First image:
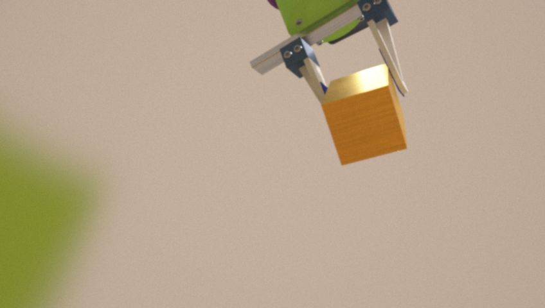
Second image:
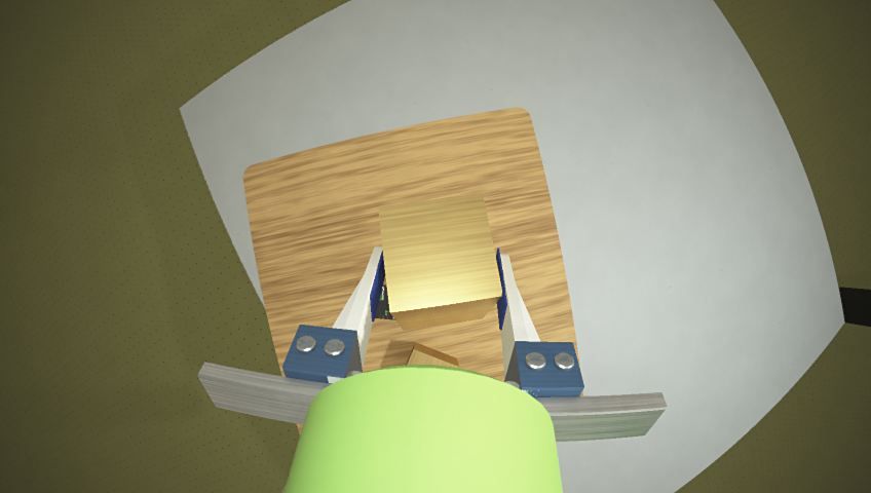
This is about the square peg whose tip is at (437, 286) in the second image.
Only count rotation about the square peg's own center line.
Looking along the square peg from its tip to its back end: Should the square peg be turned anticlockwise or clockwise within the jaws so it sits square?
Anticlockwise
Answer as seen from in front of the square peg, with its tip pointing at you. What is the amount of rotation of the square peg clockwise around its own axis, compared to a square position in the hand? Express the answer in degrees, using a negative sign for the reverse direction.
+12
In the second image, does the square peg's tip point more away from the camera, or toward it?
Away
